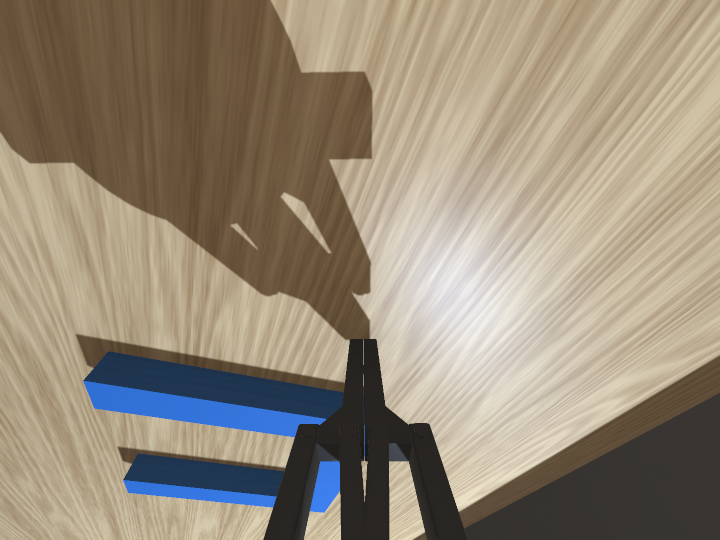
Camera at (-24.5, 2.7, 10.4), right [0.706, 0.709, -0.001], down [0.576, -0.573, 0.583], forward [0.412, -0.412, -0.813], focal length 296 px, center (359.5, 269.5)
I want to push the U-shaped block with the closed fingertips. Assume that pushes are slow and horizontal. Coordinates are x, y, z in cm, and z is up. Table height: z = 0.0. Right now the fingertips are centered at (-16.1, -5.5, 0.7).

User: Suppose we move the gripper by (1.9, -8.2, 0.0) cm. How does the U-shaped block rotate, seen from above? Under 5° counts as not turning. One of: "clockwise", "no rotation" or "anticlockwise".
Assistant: no rotation

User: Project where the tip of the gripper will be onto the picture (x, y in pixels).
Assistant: (292, 422)

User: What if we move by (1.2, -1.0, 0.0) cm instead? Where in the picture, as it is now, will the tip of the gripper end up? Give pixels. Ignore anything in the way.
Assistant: (365, 367)

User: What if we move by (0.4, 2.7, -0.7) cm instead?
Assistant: (409, 315)

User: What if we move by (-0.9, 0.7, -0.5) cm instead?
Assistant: (360, 324)

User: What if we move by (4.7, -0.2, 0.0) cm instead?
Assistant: (418, 389)
